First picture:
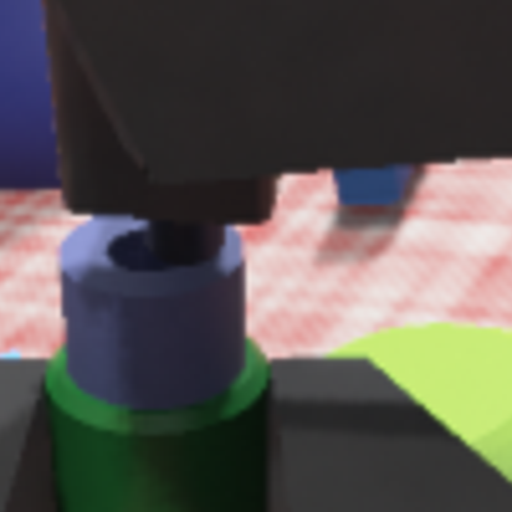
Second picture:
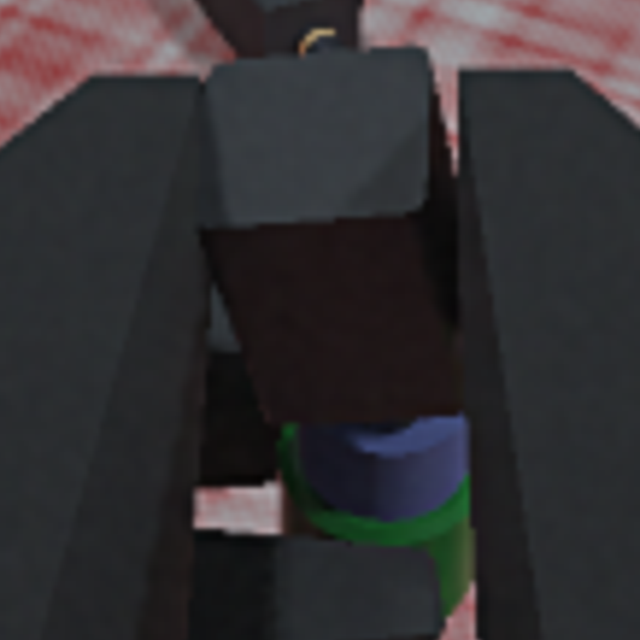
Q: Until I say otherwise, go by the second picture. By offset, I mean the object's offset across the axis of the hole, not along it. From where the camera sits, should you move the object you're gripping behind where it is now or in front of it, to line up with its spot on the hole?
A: Behind
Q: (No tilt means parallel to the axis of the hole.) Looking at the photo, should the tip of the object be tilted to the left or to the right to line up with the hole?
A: To the left.
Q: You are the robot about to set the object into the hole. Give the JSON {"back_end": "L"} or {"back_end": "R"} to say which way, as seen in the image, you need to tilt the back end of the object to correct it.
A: {"back_end": "R"}
